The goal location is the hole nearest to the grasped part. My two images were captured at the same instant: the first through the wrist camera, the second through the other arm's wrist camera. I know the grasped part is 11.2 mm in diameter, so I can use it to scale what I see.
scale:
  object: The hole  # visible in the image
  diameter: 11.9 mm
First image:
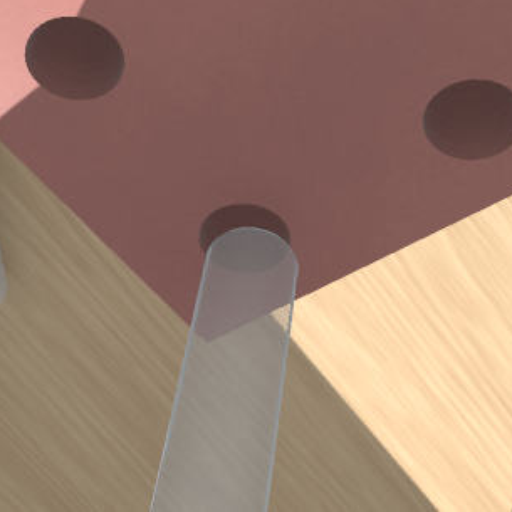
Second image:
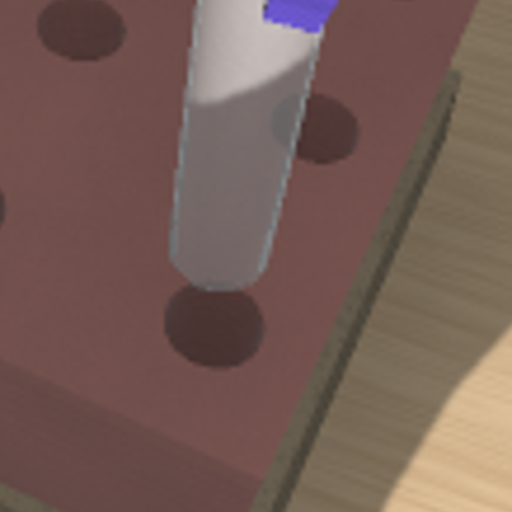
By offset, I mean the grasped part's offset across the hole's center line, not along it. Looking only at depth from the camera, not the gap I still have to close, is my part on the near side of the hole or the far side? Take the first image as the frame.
It's on the near side.
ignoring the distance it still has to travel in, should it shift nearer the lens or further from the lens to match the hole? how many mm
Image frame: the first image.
further from the lens, 4 mm
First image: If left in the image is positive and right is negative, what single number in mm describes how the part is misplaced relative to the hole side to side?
-1 mm
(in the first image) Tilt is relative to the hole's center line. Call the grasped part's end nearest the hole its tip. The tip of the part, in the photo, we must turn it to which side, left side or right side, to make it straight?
left
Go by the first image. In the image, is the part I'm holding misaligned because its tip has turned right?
Yes
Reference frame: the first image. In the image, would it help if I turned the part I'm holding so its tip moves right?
No
